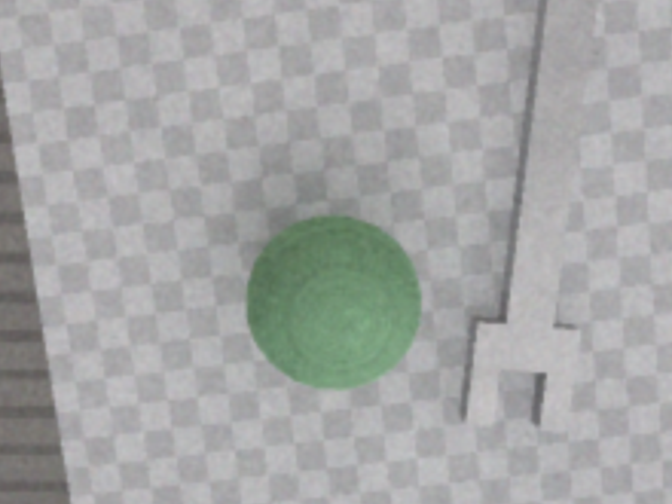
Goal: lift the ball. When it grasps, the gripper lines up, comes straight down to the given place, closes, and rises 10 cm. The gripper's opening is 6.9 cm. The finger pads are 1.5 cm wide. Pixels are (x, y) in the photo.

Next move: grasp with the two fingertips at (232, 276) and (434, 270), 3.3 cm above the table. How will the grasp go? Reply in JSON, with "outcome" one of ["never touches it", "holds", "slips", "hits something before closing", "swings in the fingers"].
{"outcome": "holds"}
